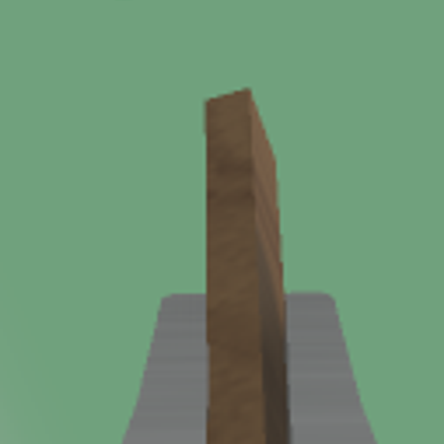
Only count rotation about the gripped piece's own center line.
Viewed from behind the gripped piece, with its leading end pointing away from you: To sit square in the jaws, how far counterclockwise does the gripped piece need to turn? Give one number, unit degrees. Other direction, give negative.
-17.4

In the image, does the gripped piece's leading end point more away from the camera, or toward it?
Away
